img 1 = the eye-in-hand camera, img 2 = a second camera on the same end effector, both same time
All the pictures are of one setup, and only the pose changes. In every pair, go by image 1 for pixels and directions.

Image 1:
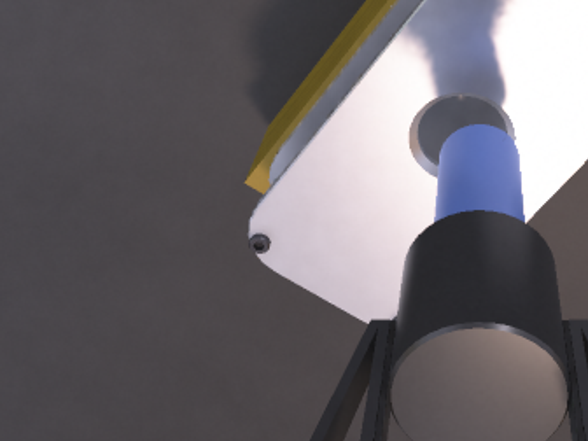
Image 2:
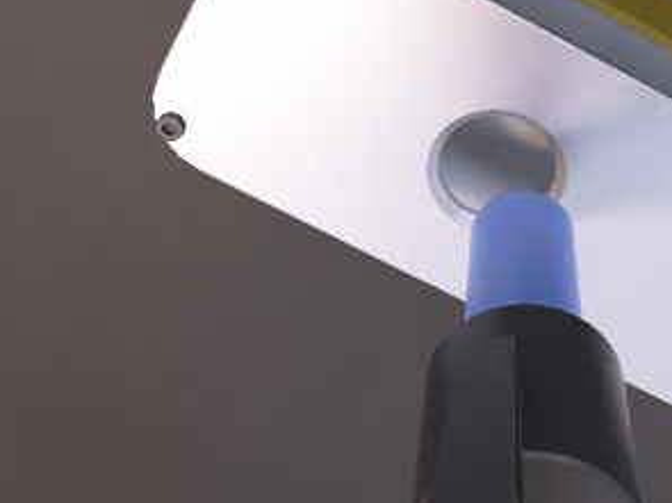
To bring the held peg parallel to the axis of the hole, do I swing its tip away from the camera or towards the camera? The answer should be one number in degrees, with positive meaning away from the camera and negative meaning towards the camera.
-2.3

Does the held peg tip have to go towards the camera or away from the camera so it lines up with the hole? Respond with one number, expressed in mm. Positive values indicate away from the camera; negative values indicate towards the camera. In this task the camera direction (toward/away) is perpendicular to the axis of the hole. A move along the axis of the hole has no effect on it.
+4

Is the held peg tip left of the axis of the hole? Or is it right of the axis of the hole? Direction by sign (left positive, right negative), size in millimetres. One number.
-4

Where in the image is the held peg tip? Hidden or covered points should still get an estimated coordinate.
(479, 154)

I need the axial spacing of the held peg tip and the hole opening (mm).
12 mm

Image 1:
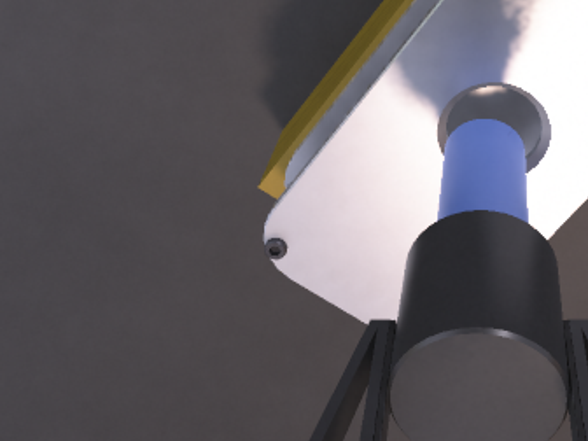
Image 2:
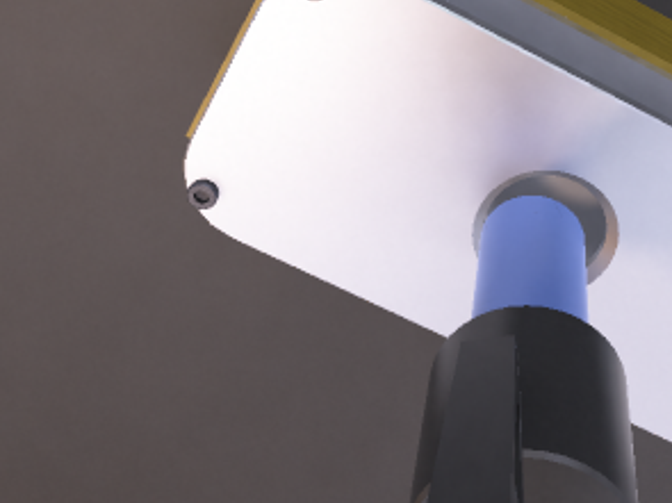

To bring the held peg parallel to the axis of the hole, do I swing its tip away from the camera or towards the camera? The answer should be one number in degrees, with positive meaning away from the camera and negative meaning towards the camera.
+2.0

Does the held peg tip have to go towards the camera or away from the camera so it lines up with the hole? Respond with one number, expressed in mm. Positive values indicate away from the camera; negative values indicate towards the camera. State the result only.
-2

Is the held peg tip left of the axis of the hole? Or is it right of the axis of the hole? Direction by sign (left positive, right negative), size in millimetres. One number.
+2

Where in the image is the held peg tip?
(484, 147)

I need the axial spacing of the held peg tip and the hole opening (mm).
2 mm

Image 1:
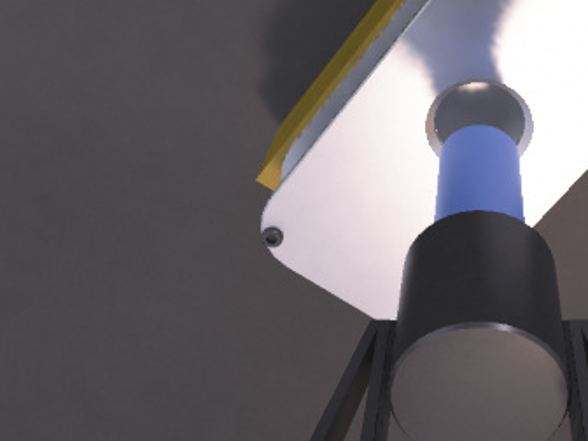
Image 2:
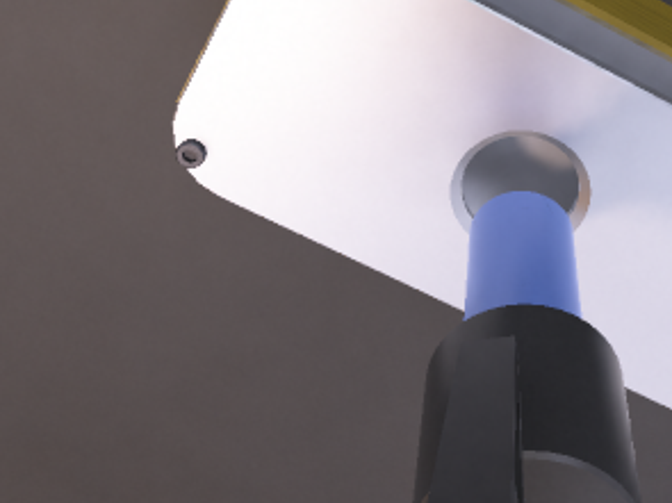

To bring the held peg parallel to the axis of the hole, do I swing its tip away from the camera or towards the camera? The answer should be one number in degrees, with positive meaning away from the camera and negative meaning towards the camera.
0.0

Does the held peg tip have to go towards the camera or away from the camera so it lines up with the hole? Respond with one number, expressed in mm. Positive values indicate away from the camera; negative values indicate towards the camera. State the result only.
0

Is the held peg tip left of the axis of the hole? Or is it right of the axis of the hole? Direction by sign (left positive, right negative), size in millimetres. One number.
0

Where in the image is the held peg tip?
(479, 154)

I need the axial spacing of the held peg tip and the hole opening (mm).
11 mm

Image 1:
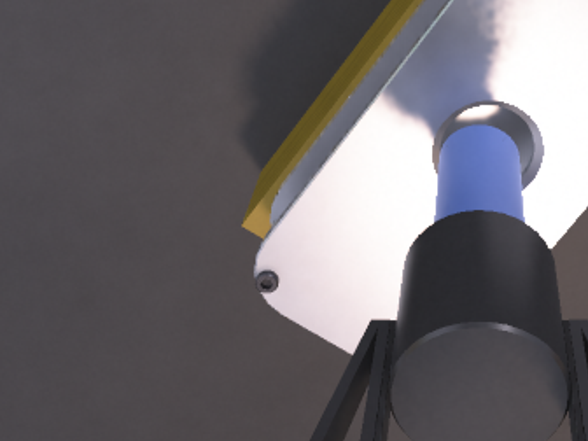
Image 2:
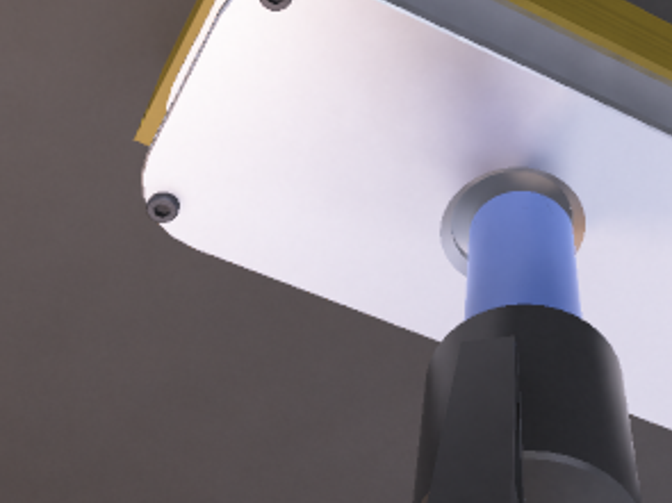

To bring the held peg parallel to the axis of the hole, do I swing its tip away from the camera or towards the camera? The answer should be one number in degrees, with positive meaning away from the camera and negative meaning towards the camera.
+4.1

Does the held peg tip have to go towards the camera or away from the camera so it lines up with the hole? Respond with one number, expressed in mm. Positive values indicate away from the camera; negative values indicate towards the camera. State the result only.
+1

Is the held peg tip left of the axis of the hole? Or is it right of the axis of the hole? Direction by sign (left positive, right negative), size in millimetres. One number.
+2

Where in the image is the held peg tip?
(479, 154)

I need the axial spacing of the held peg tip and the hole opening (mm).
3 mm
